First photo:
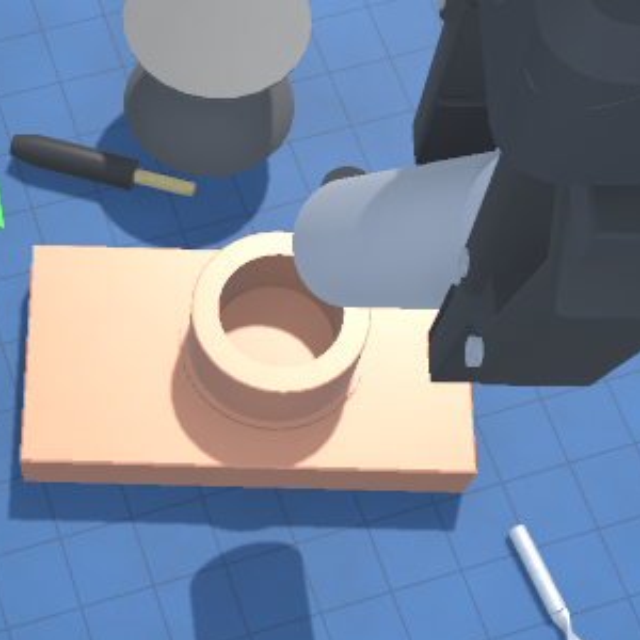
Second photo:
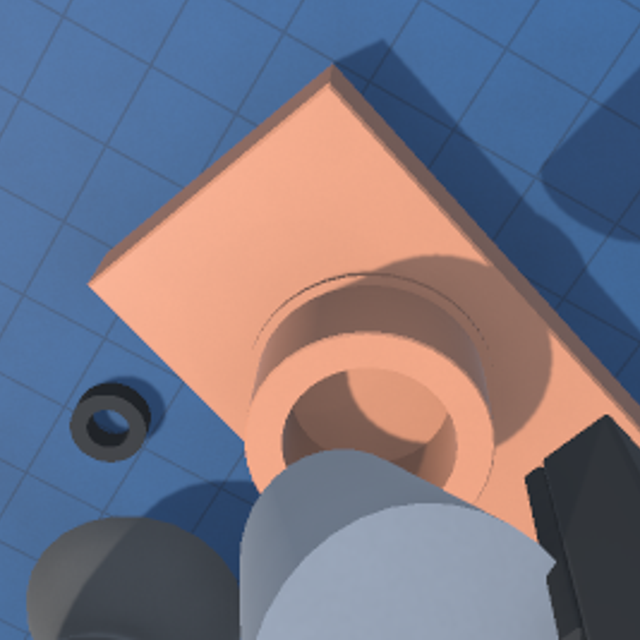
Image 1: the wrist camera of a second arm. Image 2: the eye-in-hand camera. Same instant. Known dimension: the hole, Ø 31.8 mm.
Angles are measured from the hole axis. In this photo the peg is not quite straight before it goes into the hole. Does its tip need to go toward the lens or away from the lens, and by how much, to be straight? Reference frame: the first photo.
Toward the lens, 23°
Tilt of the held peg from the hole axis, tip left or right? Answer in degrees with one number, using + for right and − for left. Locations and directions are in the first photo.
-25
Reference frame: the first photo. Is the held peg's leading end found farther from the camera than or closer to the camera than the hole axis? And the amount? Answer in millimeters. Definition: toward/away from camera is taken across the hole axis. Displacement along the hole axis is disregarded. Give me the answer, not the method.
closer, 2 mm
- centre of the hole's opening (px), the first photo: [281, 309]
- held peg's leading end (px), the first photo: [350, 243]
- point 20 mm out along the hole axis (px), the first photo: [290, 270]
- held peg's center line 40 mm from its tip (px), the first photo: [446, 236]
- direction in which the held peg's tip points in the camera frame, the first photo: [-0.32, -0.16, 0.93]
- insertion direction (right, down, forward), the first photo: [-0.02, 0.32, 0.95]
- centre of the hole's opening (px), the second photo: [369, 446]
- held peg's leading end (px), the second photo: [341, 557]
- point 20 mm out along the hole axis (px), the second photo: [367, 523]
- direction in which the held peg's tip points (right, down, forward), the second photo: [-0.10, 0.30, 0.95]
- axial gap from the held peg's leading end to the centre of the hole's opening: 41 mm
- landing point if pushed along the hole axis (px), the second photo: [350, 391]
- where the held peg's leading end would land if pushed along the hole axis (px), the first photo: [323, 327]
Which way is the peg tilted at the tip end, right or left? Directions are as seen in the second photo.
Left
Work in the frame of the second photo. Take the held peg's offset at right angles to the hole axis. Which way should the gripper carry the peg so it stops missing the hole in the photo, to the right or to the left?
It should carry it to the right.
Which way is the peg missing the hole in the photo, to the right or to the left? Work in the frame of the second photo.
It's missing it to the left.
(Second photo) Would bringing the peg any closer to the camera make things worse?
Yes
